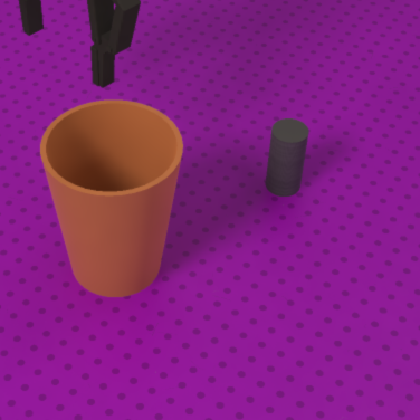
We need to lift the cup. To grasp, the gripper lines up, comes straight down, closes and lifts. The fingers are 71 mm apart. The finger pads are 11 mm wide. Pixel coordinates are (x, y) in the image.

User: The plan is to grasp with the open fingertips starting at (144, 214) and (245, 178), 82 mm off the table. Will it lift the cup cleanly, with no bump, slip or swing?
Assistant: No
